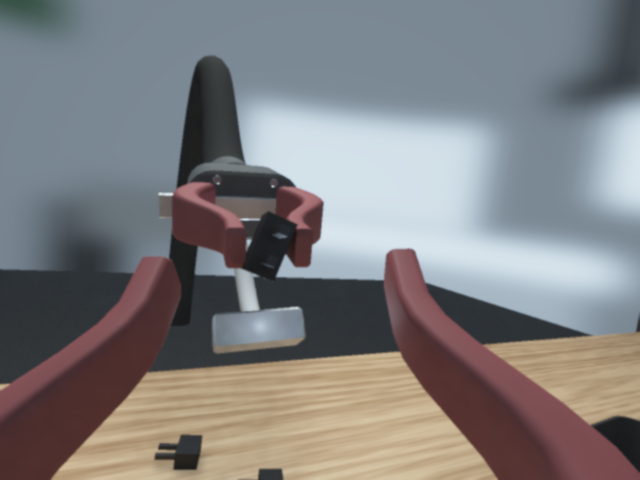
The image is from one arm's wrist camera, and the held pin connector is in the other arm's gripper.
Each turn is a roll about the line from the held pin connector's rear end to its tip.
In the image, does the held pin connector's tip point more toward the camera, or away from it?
toward
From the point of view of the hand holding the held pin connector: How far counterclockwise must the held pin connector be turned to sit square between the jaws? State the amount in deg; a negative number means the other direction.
-22.8
